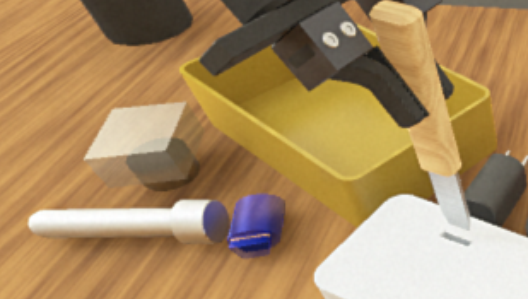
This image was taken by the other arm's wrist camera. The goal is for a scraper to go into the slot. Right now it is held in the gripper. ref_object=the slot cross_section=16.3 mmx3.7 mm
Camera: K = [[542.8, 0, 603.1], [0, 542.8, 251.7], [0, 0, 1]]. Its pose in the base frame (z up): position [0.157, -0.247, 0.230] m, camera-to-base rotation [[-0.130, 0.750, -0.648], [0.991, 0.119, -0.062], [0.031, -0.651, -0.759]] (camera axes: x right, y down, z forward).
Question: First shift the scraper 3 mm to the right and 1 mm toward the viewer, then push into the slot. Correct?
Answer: No. That move goes the wrong way. Shift the scraper 3 mm to the left and 1 mm toward the viewer. Then guide it straight in.
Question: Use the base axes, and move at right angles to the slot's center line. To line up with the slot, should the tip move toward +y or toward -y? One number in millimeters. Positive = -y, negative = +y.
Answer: 2
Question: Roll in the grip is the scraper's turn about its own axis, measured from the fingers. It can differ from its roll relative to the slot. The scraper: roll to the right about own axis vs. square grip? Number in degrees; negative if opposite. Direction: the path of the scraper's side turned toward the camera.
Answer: 0
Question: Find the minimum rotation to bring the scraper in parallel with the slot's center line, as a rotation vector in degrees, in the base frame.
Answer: [-1, -2, 0]
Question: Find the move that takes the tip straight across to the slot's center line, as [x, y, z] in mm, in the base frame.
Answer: [1.9, -2.3, 0.0]
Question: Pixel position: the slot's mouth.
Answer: (456, 238)
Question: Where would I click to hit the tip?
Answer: (459, 226)
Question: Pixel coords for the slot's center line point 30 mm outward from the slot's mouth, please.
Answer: (444, 194)
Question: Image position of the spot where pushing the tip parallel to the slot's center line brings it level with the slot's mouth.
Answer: (461, 236)
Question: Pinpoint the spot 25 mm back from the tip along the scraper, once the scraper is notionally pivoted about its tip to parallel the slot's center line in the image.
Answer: (450, 188)
